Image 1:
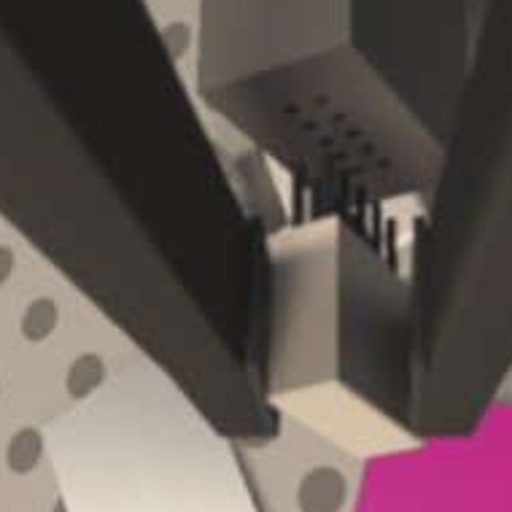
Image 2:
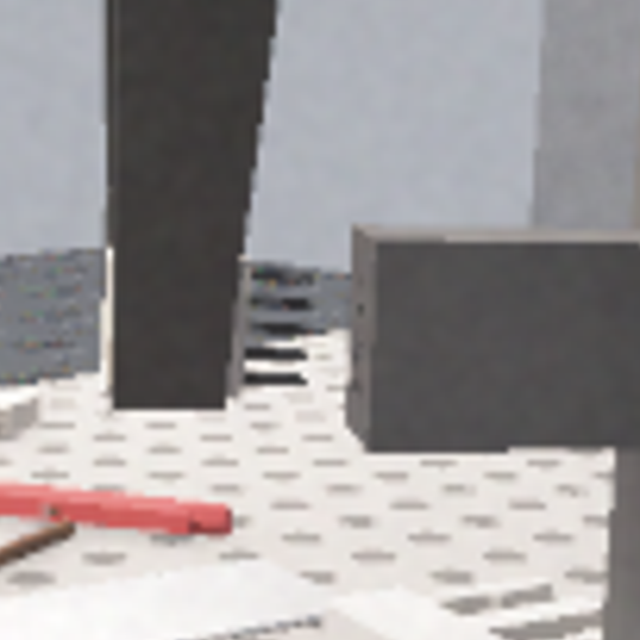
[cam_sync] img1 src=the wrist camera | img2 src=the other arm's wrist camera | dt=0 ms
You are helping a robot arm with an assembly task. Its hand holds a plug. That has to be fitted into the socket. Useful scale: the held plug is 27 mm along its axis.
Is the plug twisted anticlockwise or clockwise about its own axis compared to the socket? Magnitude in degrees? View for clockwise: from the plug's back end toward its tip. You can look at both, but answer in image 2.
0°
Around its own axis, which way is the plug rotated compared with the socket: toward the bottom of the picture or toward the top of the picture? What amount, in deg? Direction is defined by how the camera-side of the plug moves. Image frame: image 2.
0°
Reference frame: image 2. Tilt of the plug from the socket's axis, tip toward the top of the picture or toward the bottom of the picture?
down
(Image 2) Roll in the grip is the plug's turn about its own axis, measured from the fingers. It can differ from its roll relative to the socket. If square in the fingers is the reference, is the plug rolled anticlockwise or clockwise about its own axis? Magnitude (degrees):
anticlockwise, 27°
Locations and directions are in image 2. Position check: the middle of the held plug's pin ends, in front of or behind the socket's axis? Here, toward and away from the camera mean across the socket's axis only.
in front
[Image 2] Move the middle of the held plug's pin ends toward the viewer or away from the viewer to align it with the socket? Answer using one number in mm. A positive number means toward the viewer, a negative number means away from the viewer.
-1.6
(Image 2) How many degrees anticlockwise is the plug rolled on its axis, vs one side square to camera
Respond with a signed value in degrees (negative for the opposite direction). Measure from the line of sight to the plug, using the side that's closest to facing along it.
-9
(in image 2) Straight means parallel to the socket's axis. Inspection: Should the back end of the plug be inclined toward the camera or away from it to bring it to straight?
The back end should be inclined 3° away from the camera.
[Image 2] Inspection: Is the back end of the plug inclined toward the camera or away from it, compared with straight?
The back end is inclined 3° toward the camera.
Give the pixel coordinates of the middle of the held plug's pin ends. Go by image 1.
(346, 192)
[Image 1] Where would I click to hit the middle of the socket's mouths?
(341, 138)
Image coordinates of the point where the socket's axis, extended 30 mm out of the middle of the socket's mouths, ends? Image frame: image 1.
(338, 397)
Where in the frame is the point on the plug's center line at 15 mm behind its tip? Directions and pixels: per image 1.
(347, 319)
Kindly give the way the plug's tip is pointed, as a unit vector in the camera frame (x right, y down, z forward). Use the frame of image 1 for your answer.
[-0.02, -0.95, 0.30]
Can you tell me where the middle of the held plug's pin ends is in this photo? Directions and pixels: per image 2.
(306, 329)
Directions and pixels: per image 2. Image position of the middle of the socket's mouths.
(359, 336)
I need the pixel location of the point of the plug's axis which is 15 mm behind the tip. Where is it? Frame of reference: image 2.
(195, 323)
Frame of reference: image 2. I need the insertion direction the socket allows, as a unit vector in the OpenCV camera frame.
[0.98, -0.01, 0.18]
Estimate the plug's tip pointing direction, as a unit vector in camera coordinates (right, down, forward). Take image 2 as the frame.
[0.97, 0.03, 0.24]
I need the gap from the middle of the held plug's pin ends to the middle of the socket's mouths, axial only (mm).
7.5 mm
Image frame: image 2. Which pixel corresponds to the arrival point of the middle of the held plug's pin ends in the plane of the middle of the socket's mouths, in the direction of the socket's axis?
(361, 329)
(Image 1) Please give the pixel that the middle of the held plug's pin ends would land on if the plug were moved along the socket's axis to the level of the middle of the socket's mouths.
(347, 130)
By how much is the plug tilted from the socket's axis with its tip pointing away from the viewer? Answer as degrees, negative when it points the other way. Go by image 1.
4
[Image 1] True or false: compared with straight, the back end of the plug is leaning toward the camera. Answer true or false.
true
